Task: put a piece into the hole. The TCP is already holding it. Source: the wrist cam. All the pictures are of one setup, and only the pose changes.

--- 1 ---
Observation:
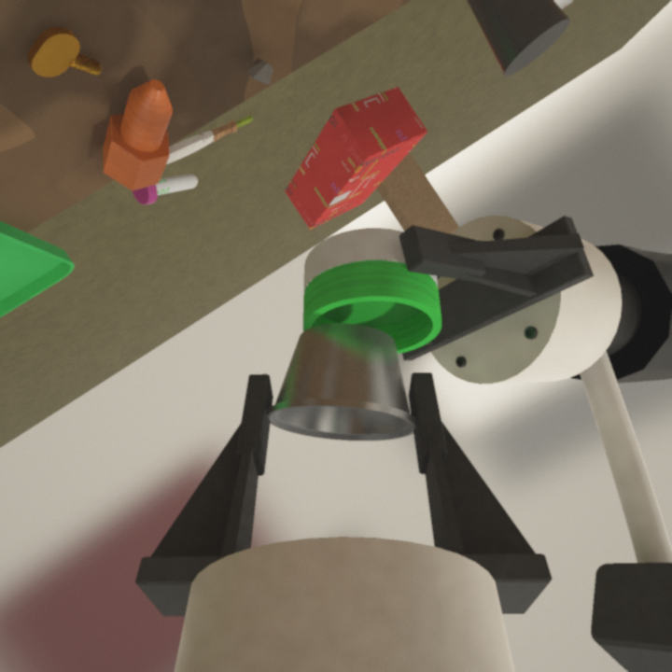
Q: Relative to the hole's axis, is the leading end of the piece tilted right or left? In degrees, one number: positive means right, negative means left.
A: +5

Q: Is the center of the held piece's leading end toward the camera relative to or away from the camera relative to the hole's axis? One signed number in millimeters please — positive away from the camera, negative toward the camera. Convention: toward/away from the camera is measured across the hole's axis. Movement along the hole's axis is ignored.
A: +6.4

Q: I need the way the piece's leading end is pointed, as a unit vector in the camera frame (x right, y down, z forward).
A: [0.07, -0.92, 0.39]

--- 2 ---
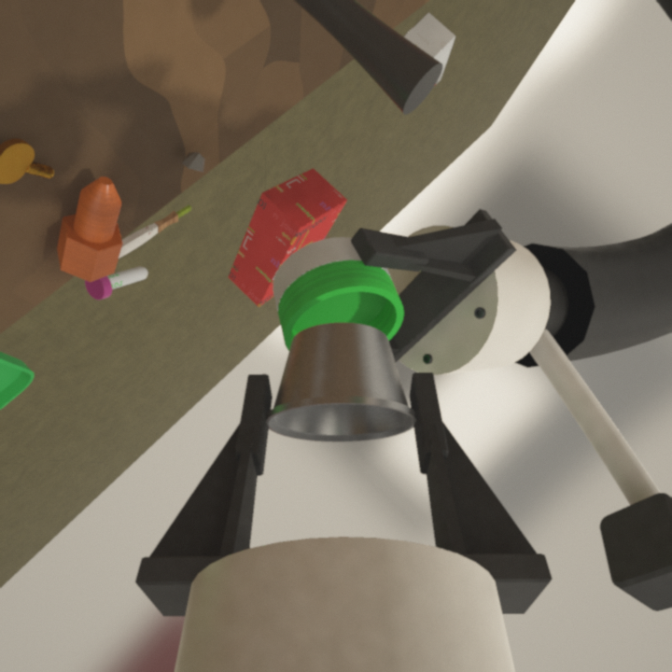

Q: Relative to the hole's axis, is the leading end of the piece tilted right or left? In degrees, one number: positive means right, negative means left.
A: +15

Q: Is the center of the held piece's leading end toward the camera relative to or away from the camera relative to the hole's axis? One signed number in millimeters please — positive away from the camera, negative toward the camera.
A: -7.3

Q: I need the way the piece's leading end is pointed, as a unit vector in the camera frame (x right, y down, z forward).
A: [-0.01, -0.91, 0.42]

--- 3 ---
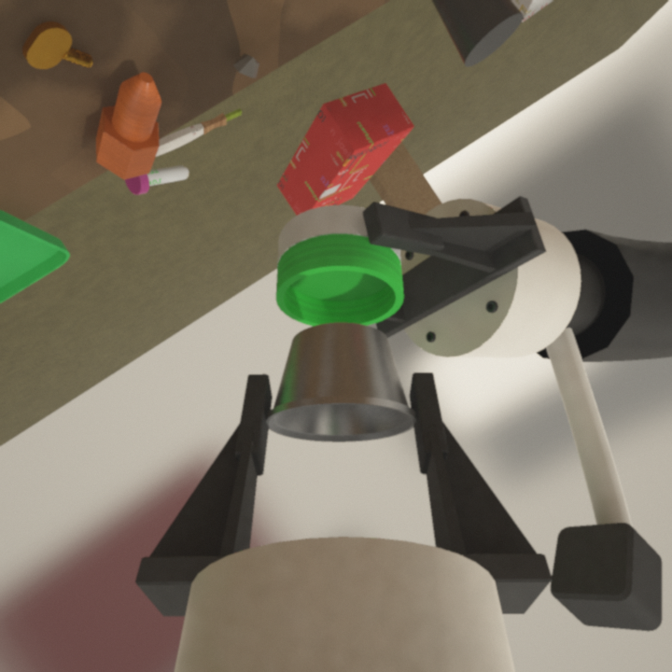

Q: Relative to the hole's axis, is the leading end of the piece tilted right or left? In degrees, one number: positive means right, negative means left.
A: 0

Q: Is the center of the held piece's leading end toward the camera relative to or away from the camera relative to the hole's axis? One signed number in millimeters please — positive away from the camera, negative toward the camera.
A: 0.0

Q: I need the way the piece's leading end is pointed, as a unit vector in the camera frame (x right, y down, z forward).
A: [-0.01, -0.91, 0.42]

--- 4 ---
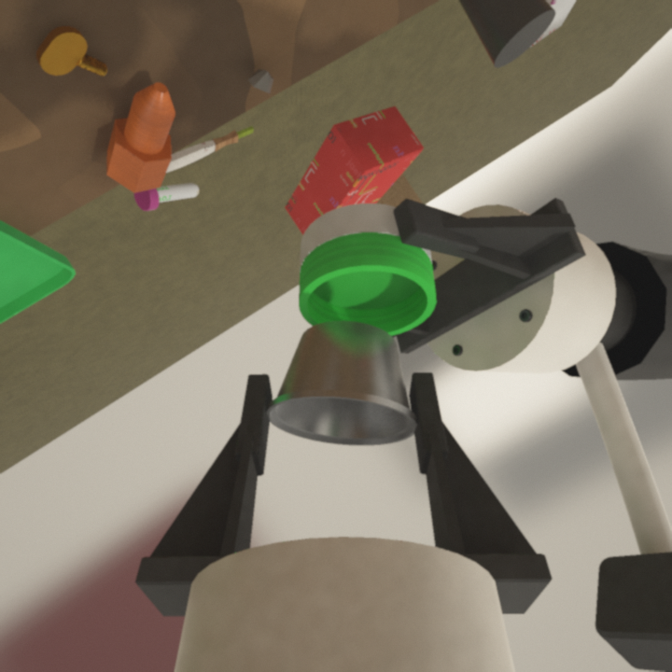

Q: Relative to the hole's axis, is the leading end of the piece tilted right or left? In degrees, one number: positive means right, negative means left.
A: +6

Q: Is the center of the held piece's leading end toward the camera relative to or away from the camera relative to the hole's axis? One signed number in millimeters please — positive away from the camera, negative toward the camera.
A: +10.3

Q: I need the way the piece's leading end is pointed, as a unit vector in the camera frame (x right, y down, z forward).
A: [0.09, -0.88, 0.46]

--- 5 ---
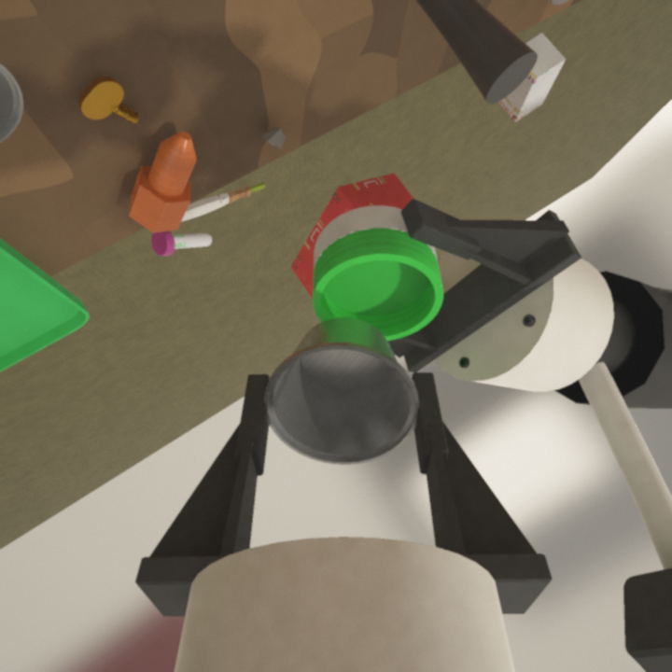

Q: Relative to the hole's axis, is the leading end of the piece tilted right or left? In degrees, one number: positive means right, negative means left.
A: +2

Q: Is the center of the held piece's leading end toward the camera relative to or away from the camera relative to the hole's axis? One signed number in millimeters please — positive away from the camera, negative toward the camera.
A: +13.0

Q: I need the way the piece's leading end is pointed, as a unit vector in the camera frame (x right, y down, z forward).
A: [0.06, -0.54, 0.84]

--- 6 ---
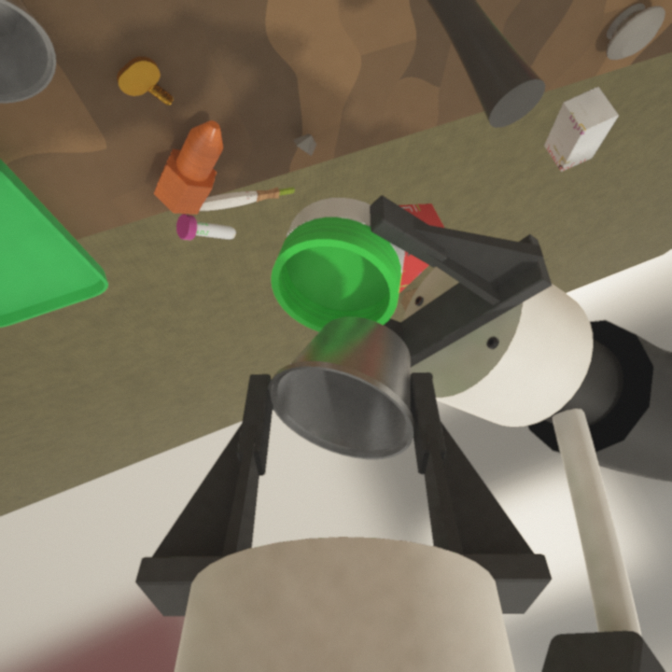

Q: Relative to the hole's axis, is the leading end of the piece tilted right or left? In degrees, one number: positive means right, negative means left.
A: +8

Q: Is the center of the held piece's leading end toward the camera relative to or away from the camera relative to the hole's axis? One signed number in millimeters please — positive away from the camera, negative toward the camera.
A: +10.4

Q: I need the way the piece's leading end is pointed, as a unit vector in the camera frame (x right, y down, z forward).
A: [0.32, -0.71, 0.63]

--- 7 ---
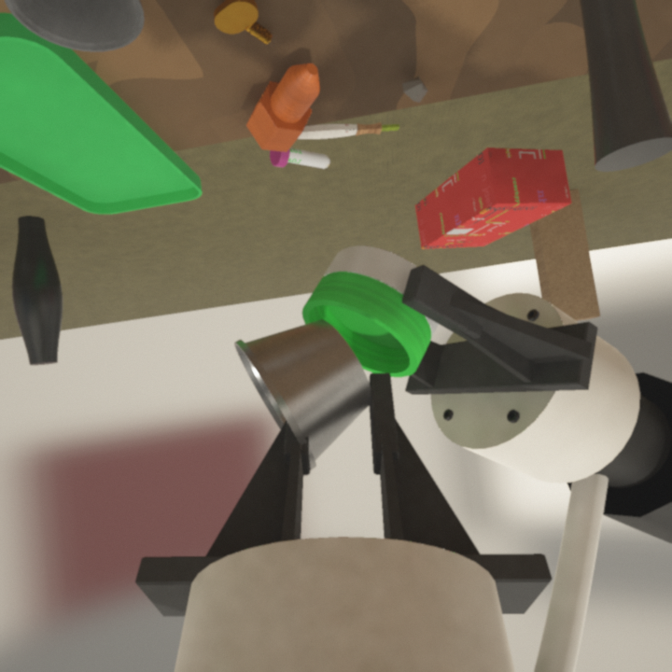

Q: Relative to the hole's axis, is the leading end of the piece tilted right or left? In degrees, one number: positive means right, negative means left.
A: +28

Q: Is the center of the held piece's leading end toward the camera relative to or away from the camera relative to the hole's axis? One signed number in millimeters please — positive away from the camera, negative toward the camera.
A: -3.8

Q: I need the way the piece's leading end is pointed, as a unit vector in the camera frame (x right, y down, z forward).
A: [0.83, -0.49, 0.25]

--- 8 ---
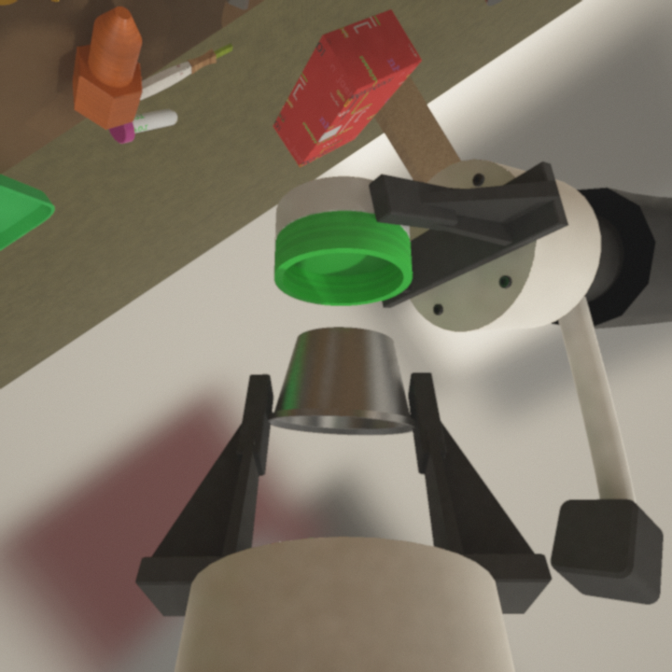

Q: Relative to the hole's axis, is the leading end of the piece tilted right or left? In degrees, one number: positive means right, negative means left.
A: +3

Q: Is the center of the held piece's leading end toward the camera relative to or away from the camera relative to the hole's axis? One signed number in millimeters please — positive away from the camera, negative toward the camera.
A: +9.7

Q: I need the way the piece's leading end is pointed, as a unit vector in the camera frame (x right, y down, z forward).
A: [0.05, -0.95, 0.30]
